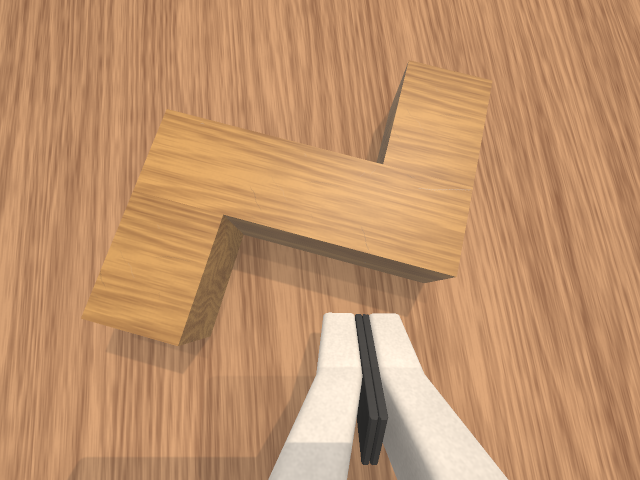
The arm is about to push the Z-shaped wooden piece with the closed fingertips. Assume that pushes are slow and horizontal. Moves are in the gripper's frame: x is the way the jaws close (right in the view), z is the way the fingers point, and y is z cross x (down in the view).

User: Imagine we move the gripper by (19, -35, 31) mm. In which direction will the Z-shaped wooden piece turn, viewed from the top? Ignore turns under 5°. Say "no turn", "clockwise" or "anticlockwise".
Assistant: anticlockwise

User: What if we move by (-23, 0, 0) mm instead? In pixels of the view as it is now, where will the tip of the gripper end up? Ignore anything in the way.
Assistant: (288, 336)
